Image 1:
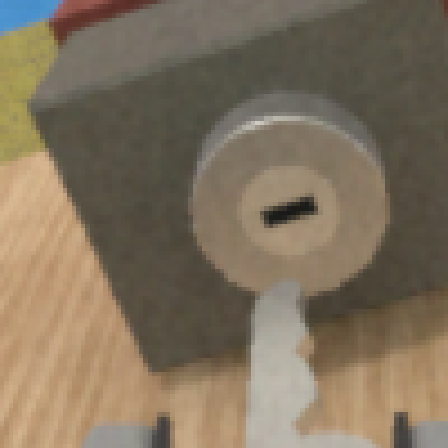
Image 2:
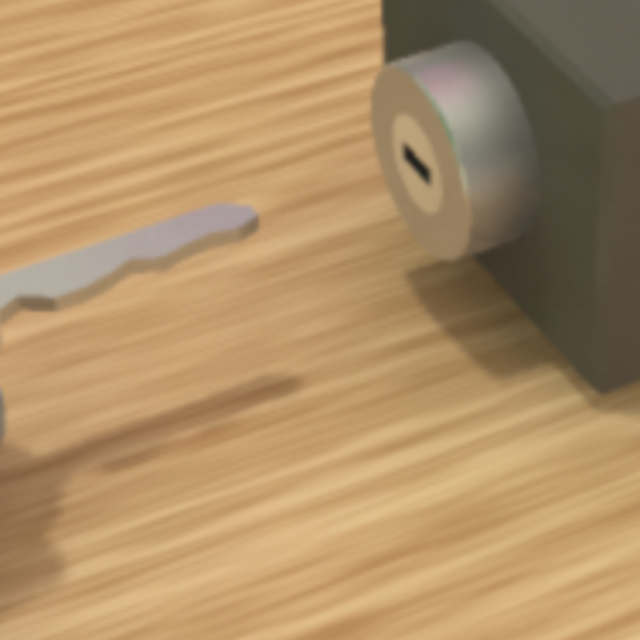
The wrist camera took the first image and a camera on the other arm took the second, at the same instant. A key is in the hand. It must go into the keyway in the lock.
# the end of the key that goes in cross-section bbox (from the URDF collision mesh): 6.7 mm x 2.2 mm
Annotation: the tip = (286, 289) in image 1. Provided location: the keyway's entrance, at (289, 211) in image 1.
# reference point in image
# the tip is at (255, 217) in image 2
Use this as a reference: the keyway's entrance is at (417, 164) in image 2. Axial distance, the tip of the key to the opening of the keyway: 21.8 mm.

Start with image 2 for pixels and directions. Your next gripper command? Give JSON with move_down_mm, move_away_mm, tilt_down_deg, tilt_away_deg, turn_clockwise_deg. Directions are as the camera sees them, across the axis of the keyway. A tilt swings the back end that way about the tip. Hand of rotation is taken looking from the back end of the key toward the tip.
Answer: {"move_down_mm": 0.1, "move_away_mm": -0.1, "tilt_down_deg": 0, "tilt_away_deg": 0, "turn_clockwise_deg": 0}
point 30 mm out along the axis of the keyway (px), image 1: (287, 323)
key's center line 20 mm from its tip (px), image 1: (285, 382)
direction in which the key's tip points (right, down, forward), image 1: [-0.01, -0.44, 0.90]
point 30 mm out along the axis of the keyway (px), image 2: (191, 239)
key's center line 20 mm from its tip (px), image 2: (96, 270)
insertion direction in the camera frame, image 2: [0.84, -0.34, 0.42]
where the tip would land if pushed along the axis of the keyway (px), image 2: (416, 163)
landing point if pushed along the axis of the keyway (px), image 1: (288, 212)
